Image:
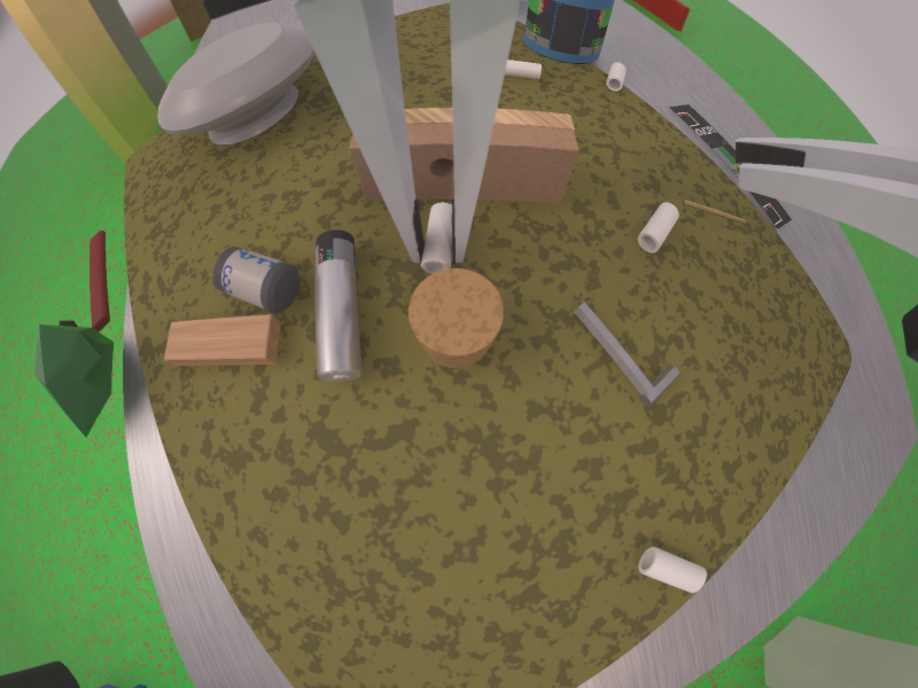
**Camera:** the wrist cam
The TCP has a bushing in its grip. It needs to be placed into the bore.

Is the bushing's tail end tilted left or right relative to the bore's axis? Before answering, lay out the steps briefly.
Leading end at (444, 211)
30 mm back along its center line: (435, 266)
If it were straight, that would be at (442, 266)
The difference has a component of 6.4 px left
At about 2.37 px/mm, that's 6.4 / 2.37 = 2.7 mm
Its tail end leans asin(2.7 / 30) = 5° that way, so its leading end points right
So: Left

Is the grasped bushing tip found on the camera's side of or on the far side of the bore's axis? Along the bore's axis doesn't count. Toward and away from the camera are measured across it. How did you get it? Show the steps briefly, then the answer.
Leading end at (444, 211), bore at (443, 168)
Gap along the axis ≈ 16.1 mm
Pushed straight in, it lands at (445, 185)
Its miss has a component of 17.5 px away from the camera
Scale that way ≈ 1.42 px/mm
Offset = 17.5 / 1.42 = 12.3 mm
So: Far side
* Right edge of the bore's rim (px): (457, 168)
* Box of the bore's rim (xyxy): [429, 158, 457, 177]
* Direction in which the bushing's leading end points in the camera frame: [0.11, -0.95, 0.31]
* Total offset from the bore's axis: 12.3 mm
